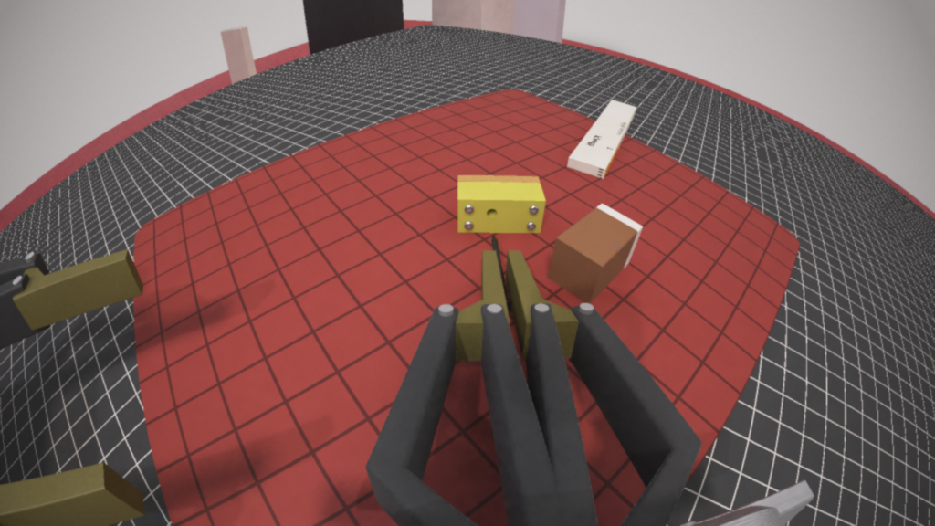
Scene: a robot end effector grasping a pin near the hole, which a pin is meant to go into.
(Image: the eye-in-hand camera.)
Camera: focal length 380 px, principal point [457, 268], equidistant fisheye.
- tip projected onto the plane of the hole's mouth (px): [491, 220]
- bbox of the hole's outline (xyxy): [486, 208, 497, 217]

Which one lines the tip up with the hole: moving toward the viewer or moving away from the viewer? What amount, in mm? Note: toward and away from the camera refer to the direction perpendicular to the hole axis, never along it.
toward, 5 mm

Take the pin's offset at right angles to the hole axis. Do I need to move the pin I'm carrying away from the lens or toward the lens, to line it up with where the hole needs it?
I need to move it toward the lens.

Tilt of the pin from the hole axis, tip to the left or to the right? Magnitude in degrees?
left, 2°
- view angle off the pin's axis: 40°
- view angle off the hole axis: 37°
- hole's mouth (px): [491, 213]
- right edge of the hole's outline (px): [497, 212]
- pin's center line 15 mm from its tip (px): [497, 255]
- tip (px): [493, 234]
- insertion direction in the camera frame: [0.00, -0.70, 0.71]
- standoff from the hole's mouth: 11 mm
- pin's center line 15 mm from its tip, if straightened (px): [495, 255]
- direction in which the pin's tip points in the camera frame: [-0.04, -0.70, 0.71]
